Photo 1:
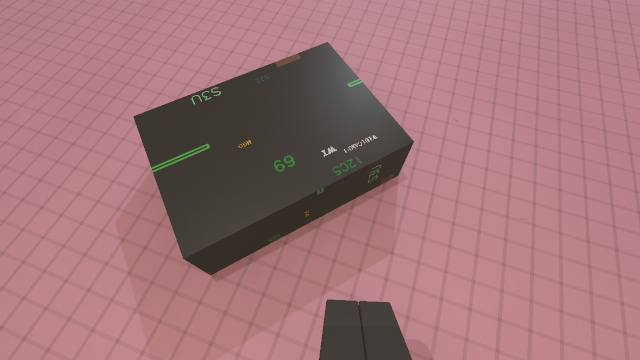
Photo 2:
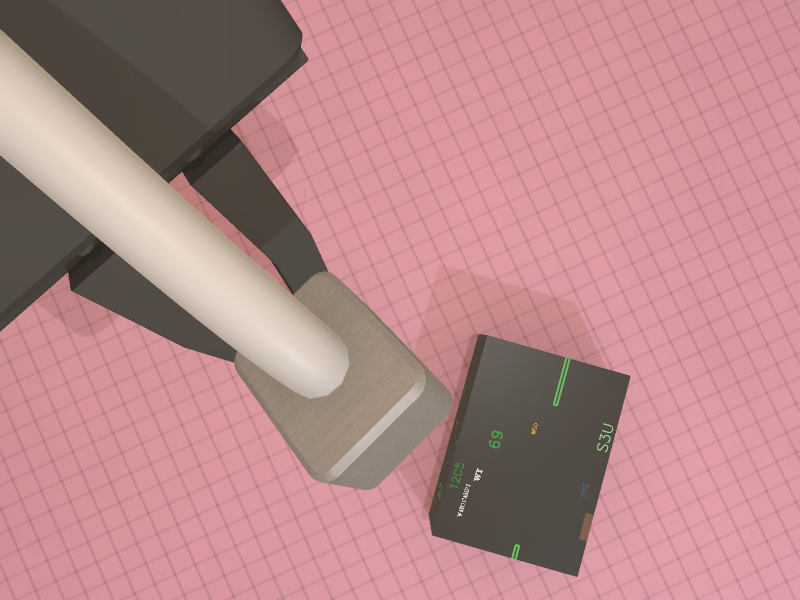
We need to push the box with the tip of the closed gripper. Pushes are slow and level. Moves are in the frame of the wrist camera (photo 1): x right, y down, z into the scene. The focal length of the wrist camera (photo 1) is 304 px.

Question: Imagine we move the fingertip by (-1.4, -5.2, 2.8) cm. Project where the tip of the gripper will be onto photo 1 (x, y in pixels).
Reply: (311, 162)

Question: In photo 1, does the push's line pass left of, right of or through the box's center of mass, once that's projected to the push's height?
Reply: Right of it

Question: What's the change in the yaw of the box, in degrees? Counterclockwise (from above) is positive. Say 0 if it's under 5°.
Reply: 15

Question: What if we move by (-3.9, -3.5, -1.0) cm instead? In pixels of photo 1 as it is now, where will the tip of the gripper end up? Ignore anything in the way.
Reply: (209, 220)
